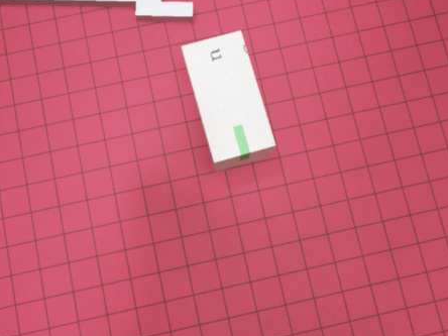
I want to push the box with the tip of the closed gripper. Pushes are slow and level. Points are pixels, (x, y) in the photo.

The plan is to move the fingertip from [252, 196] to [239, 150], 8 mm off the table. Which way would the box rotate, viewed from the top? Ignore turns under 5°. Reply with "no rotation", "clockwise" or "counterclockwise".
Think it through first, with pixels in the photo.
In the photo, it goes mostly up.
The center of mass is at [227, 104]. Projected to the push's height, it's at [227, 109].
The push's line passes through the center of mass.
Pushing up, through the center of mass, slides it with almost no turn.
Answer: no rotation
